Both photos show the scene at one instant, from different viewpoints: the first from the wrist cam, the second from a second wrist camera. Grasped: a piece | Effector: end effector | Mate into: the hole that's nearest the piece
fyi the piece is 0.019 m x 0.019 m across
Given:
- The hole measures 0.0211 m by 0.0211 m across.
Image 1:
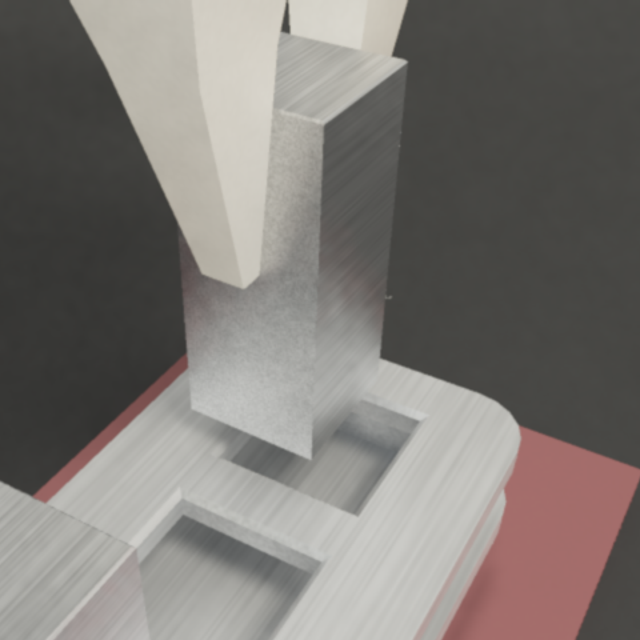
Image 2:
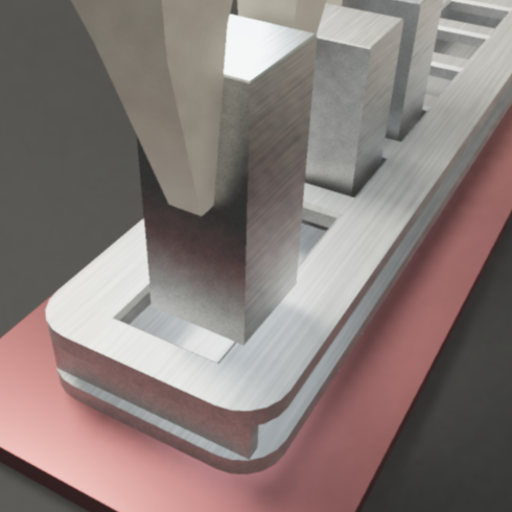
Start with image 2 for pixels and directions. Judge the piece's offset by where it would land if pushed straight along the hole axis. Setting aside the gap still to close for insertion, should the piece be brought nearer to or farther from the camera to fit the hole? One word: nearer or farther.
farther
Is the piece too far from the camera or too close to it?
Too close to the camera, by 3.2 mm.
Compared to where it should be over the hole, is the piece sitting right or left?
right
